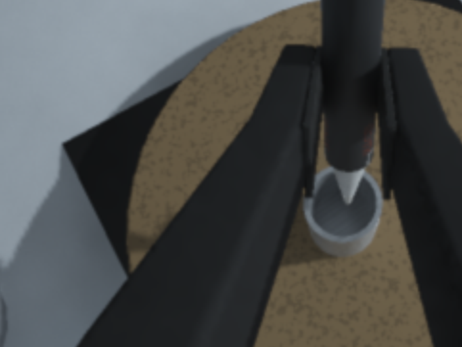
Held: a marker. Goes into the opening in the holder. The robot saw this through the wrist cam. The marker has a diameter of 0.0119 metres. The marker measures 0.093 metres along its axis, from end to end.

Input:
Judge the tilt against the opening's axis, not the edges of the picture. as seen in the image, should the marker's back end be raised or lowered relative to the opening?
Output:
it should be lowered.

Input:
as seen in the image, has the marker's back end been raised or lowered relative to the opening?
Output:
it's been raised.

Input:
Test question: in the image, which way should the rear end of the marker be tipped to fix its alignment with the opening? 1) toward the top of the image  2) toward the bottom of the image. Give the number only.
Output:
2

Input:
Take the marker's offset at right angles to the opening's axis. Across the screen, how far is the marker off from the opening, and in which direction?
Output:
1.3 mm to the right
